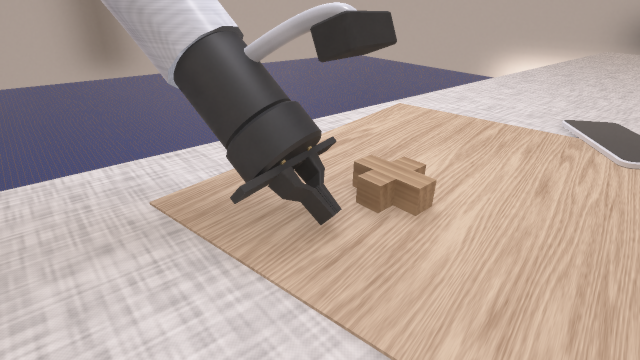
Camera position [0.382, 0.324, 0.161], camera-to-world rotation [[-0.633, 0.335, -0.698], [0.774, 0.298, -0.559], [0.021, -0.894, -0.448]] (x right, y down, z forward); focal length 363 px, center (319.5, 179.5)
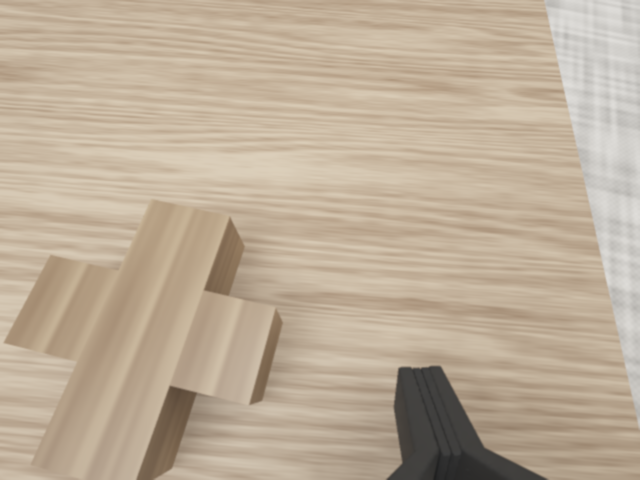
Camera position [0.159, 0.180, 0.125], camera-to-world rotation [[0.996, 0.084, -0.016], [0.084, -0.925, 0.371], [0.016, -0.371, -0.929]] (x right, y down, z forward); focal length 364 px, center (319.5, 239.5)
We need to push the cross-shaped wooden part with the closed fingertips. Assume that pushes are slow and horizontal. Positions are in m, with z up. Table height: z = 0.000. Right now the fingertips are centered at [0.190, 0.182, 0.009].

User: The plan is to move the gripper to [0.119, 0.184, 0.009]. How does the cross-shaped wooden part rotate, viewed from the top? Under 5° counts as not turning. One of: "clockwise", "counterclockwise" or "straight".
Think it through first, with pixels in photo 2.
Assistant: The push goes from [416, 388] to [182, 361].
In photo 2, it goes mostly left.
The center of mass is at [161, 331]. Projected to the push's height, it's at [166, 333].
The push's line passes below the center of mass.
Pushing left, below the center of mass, turns it clockwise.
Answer: clockwise

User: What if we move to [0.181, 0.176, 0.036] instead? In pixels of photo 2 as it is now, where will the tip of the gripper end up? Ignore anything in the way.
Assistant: [409, 413]

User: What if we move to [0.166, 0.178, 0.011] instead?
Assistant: [335, 397]
